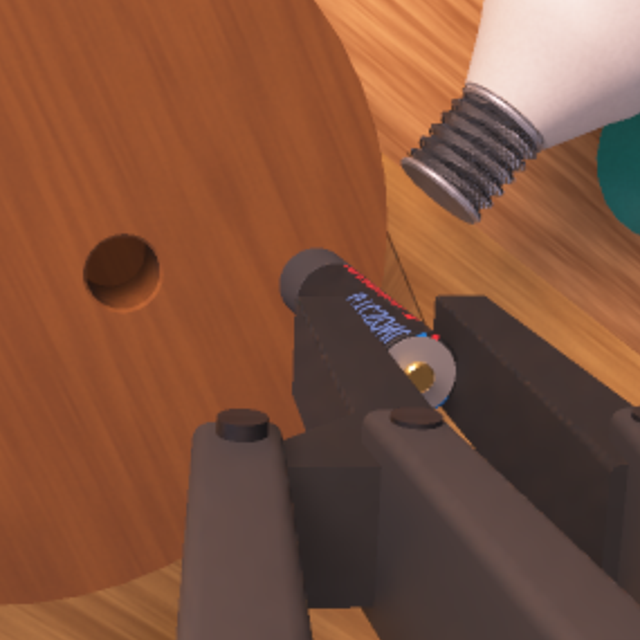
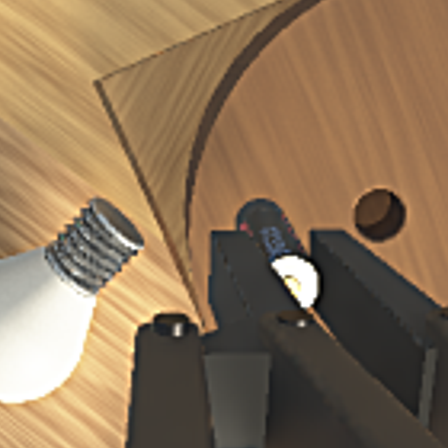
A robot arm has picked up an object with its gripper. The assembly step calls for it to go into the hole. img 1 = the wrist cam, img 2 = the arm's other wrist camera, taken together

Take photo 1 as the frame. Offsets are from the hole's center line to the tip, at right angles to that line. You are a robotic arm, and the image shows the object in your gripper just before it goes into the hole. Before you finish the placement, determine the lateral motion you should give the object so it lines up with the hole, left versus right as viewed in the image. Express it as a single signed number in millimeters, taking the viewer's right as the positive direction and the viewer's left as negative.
-26.7 mm
